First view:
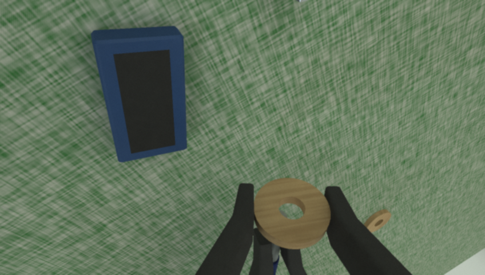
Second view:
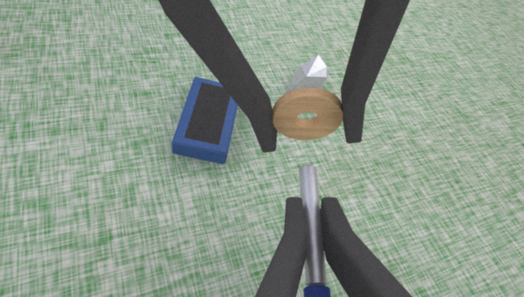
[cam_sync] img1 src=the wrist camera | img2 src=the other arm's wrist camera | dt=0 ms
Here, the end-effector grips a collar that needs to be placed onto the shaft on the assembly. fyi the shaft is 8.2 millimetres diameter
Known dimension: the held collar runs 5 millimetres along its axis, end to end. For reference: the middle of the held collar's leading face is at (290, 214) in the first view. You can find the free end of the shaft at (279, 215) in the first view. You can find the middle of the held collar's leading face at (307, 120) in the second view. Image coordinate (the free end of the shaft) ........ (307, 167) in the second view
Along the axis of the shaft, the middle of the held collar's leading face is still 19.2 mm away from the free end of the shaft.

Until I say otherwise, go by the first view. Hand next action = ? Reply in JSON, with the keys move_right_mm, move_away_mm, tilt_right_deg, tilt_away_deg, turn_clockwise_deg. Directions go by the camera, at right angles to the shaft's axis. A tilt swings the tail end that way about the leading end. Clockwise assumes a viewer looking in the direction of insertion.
{"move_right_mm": -4.7, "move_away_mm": 8.7, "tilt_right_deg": 1, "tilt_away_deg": -4, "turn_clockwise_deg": 0}
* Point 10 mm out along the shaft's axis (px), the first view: (281, 205)
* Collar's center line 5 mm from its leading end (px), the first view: (291, 207)
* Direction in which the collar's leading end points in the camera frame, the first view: [-0.02, 0.73, 0.69]
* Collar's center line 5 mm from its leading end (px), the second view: (307, 112)
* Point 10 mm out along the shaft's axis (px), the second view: (306, 148)
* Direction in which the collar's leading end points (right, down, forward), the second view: [-0.02, 0.83, -0.55]
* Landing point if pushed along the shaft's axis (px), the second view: (310, 157)
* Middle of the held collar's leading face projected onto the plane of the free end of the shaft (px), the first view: (285, 234)
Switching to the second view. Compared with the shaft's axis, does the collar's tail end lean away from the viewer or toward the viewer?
Away
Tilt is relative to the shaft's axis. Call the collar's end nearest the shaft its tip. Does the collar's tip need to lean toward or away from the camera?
It needs to lean away from the camera.
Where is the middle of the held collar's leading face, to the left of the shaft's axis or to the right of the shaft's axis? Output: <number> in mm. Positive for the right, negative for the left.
1.7
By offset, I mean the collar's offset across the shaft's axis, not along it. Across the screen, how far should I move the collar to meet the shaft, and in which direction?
1.7 mm to the left
